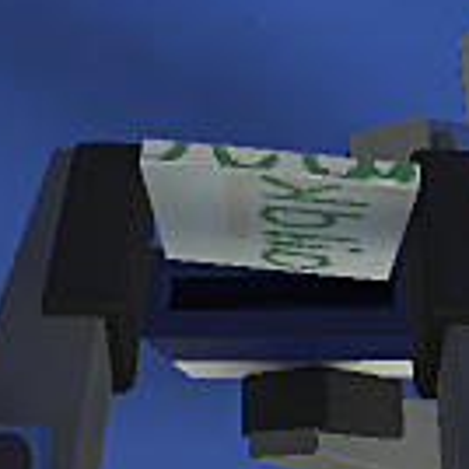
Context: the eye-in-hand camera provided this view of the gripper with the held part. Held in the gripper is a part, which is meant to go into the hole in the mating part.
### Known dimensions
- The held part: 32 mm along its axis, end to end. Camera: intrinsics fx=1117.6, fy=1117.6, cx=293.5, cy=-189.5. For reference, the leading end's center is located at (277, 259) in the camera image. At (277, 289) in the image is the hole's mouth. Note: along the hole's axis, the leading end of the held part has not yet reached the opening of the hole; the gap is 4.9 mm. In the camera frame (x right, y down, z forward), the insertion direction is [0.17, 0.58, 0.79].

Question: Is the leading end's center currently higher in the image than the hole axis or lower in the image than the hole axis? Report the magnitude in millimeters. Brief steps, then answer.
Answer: Leading end at (277, 259), hole at (277, 289)
Gap along the axis ≈ 4.9 mm
Pushed straight in, it lands at (285, 271)
Its miss has a component of 17.6 px up in the image
Scale that way ≈ 9.42 px/mm
Offset = 17.6 / 9.42 = 1.9 mm
=> higher, 1.9 mm

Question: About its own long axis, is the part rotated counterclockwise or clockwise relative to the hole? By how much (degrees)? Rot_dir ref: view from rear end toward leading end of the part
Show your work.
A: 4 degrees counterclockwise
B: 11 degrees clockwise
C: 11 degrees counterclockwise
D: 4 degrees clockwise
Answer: Across its leading end, its midline runs from (168, 249) to (387, 270)
Matched to the hole, that would run from (167, 256) to (387, 263)
So it's rolled about 4° clockwise
=> D

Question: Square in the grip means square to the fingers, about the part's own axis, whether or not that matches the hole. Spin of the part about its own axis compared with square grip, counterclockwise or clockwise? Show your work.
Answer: Across its leading end, its midline runs from (168, 249) to (387, 270)
Square in the fingers, that would run from (167, 257) to (387, 262)
So it's rolled about 4° clockwise
=> clockwise

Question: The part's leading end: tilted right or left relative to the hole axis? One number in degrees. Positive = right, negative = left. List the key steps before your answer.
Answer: Leading end at (277, 259)
30 mm back along its center line: (279, 169)
If it were straight, that would be at (216, 169)
The difference has a component of 62.4 px right
At about 11.23 px/mm, that's 62.4 / 11.23 = 5.6 mm
Its rear end leans asin(5.6 / 30) = 11° that way, so its leading end points left
=> -11

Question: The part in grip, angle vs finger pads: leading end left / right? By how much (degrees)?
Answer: 0 degrees

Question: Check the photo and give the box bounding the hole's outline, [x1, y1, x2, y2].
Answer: [166, 271, 391, 306]

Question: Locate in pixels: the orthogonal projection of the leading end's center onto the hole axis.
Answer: (269, 278)

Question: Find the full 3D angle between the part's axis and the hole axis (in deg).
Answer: 11 degrees
